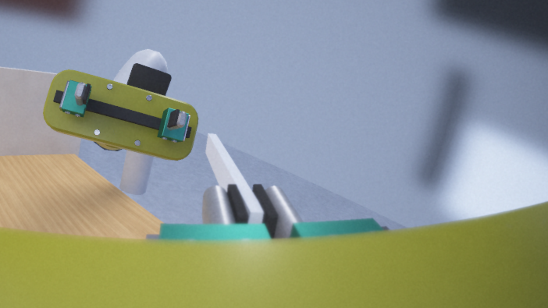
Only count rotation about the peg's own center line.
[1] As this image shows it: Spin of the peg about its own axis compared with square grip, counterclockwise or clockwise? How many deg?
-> 5° clockwise

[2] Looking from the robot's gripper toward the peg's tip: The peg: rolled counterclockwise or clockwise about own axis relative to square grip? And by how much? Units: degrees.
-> 5° clockwise
